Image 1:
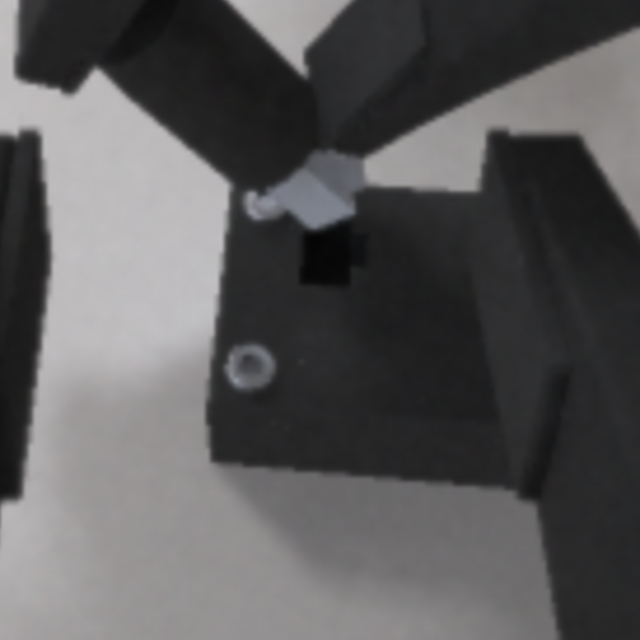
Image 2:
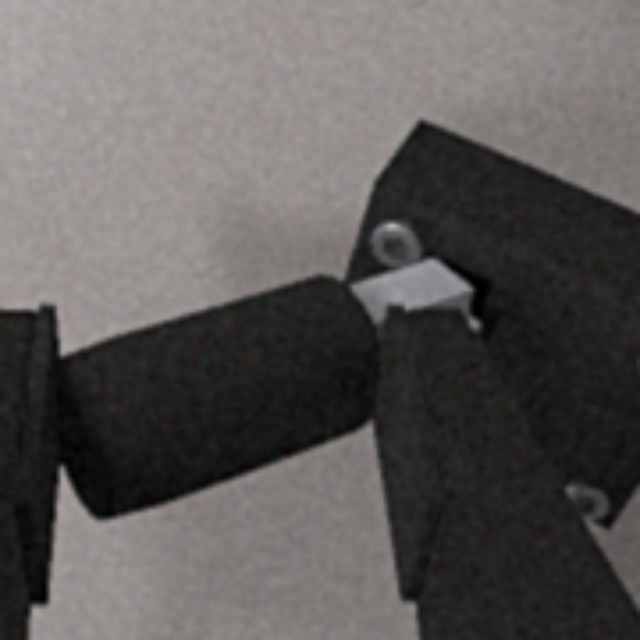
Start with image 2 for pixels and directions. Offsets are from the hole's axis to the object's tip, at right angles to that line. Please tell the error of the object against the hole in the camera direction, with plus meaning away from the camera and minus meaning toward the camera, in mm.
-4.8 mm
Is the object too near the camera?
Yes
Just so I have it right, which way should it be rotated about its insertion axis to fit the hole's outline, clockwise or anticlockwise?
Clockwise
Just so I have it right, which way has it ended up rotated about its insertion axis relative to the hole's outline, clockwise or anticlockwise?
Anticlockwise
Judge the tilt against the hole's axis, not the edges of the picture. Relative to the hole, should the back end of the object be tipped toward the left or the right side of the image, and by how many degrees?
Toward the right side, 32 degrees
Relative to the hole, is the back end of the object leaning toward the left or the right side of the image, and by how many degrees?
Toward the left side, 32 degrees
